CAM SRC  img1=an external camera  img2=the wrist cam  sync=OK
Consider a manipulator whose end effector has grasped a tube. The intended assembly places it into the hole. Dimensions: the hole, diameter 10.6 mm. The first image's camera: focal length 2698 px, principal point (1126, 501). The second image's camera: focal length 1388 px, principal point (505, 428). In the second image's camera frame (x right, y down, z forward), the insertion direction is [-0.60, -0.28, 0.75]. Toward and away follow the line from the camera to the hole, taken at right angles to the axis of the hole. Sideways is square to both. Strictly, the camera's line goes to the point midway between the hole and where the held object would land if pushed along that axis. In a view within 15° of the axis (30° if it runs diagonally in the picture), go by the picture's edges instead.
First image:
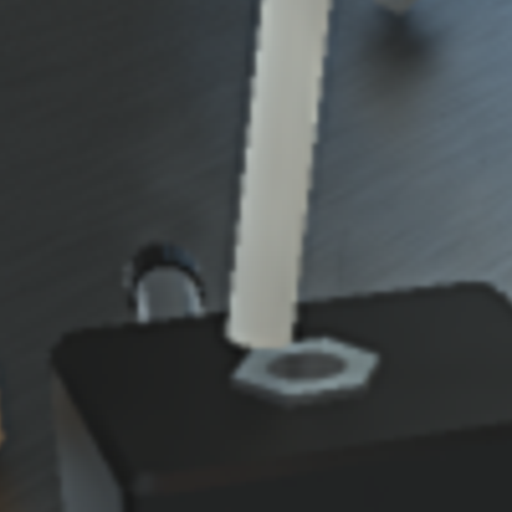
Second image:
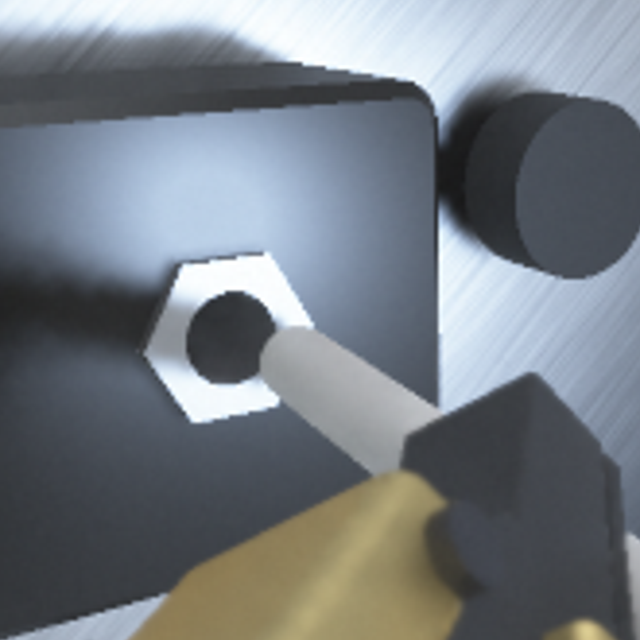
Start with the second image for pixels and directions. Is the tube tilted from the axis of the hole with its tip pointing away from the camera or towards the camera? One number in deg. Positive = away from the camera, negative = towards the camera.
8
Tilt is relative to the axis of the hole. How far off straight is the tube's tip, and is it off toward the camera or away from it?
8°, away from the camera
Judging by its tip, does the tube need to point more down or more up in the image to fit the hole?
down
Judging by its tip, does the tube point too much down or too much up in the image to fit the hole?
up
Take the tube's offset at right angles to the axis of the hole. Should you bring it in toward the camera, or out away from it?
In toward the camera
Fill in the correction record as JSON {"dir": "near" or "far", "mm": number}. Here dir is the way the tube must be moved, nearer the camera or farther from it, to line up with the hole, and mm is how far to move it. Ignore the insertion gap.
{"dir": "near", "mm": 6.0}
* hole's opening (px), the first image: (307, 366)
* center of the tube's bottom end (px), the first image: (259, 337)
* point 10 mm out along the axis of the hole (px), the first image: (302, 297)
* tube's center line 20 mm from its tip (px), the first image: (274, 197)
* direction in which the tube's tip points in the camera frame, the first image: [-0.22, 0.91, 0.36]
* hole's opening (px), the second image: (231, 338)
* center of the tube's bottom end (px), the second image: (296, 362)
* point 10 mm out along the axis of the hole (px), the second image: (276, 361)
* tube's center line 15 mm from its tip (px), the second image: (348, 400)
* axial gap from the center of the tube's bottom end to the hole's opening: 4.1 mm
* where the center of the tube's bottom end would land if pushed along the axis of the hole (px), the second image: (278, 353)
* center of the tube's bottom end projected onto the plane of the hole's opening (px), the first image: (261, 364)
